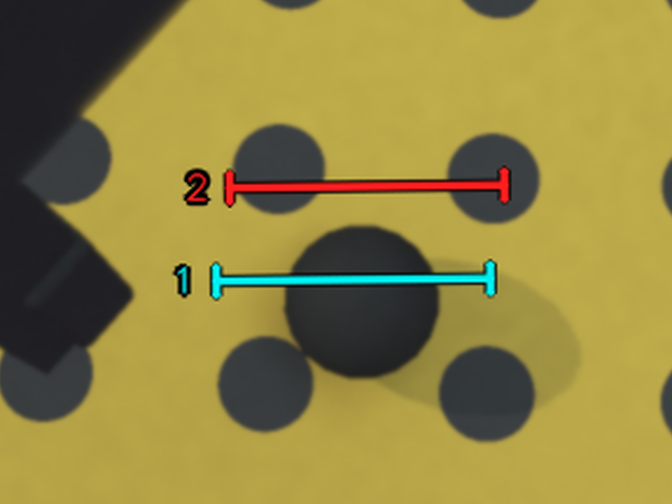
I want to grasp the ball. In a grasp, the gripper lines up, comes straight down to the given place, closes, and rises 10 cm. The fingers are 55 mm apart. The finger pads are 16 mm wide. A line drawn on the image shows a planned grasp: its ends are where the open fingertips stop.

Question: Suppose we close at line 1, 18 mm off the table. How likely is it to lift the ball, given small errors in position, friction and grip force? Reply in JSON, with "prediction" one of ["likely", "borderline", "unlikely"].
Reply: {"prediction": "likely"}
